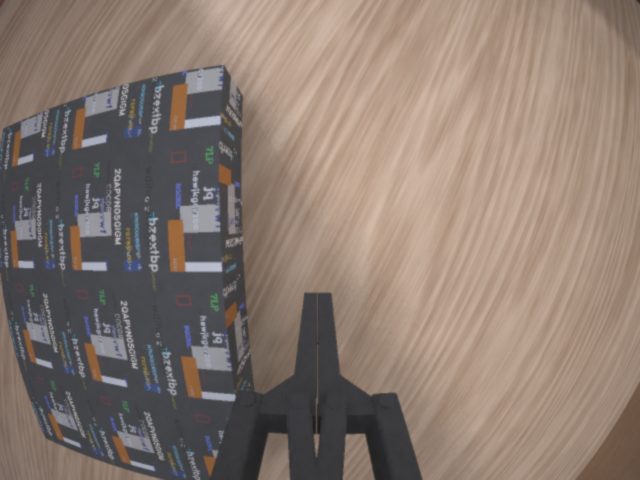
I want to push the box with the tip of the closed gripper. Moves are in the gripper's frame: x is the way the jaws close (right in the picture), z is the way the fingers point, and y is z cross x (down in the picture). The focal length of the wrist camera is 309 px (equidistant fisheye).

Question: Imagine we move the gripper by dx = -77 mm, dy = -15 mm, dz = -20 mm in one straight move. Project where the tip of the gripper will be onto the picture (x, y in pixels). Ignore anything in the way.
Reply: (116, 314)

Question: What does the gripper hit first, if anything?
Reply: The box
